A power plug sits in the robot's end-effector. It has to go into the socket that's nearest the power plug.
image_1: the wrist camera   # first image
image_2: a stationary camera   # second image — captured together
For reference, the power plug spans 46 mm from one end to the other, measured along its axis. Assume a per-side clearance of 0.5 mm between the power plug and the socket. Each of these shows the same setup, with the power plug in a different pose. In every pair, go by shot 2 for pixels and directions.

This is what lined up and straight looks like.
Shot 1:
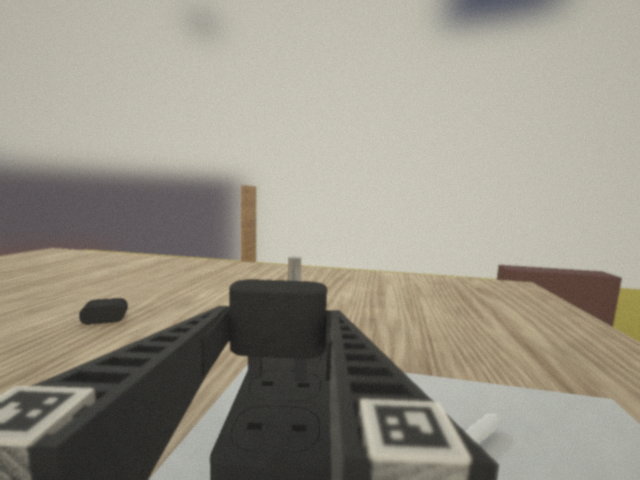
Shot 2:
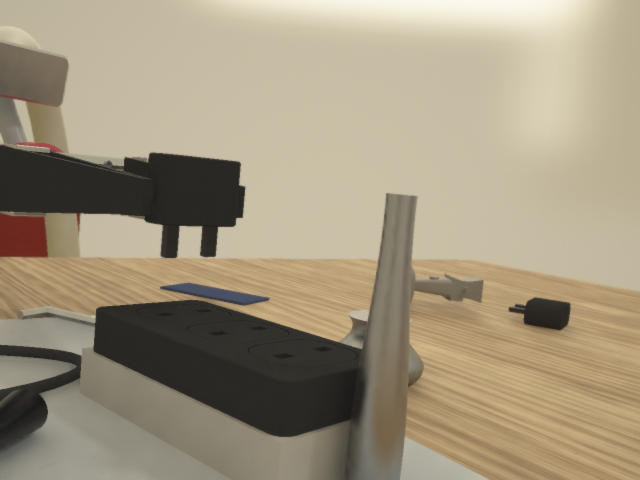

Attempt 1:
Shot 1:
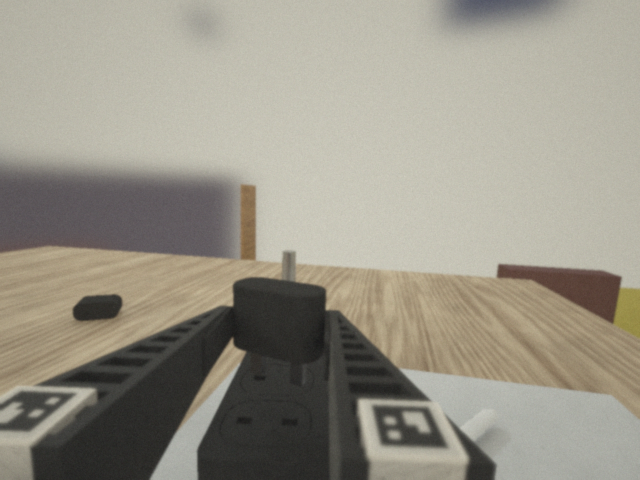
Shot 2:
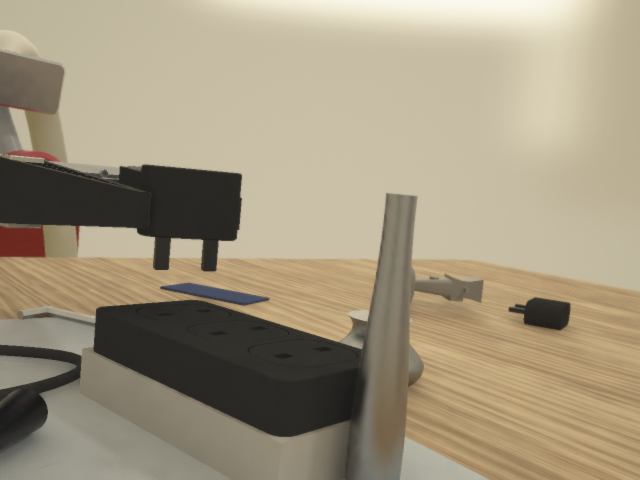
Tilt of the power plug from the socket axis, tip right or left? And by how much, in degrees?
0°

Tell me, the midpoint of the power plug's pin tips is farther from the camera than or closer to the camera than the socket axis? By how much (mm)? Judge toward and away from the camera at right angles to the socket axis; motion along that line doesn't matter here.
5.3 mm closer

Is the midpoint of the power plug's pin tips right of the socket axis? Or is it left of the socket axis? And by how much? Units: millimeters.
1.3 mm left

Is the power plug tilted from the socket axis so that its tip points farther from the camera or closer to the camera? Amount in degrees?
0°

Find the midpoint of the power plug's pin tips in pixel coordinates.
[184, 270]

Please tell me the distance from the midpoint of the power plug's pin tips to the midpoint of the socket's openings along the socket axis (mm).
20.7
